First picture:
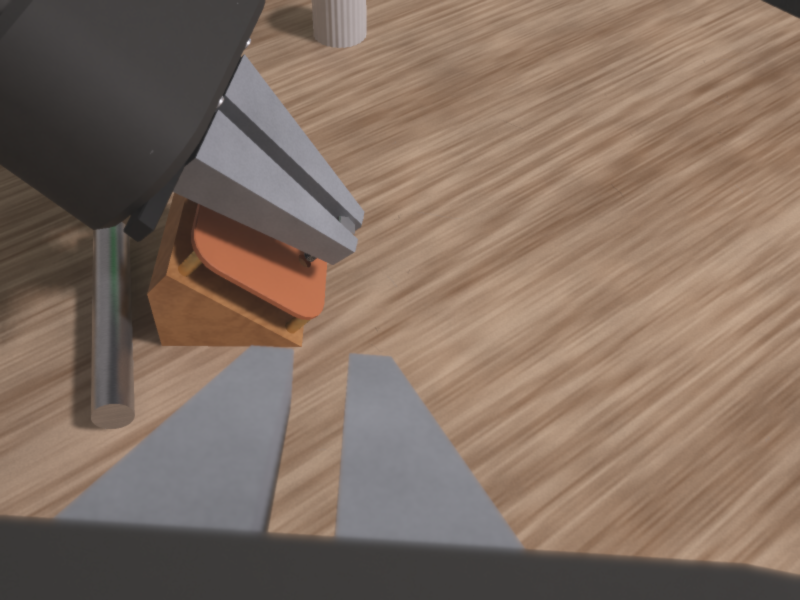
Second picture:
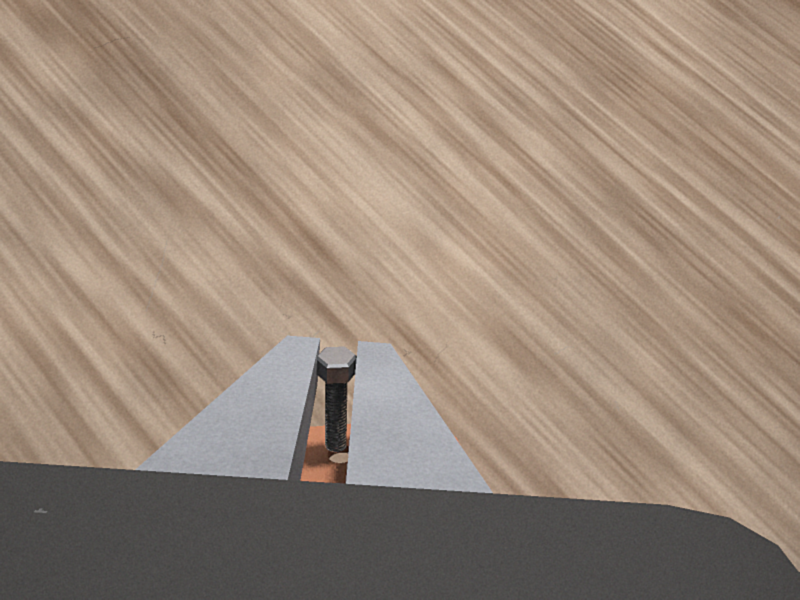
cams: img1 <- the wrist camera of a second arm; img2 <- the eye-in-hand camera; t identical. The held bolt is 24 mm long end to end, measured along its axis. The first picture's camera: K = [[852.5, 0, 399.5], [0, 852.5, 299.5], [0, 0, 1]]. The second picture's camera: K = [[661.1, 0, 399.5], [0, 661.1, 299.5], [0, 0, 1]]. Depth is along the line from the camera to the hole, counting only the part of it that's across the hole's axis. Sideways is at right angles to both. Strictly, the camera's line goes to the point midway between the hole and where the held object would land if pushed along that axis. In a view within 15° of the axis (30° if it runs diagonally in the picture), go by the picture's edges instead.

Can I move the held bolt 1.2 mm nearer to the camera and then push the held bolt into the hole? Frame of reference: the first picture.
Not yet. Tilt the held bolt's rear end 3.0 degrees further from the camera, pivoting on its tip. Then make that move, and slide it straight in.
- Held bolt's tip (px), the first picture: [308, 256]
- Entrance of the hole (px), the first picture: [304, 261]
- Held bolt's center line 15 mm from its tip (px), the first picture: [332, 237]
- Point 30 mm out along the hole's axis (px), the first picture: [353, 218]
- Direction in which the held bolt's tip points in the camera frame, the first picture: [-0.66, 0.47, 0.58]
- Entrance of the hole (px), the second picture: [341, 453]
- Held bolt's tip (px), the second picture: [335, 445]
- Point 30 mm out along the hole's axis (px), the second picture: [334, 340]
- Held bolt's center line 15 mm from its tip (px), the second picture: [336, 391]
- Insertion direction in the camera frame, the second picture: [0.01, 0.89, 0.46]
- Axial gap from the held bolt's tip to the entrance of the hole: 2.0 mm
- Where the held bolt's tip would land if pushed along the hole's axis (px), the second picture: [336, 452]
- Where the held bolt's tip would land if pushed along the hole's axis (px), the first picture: [305, 259]
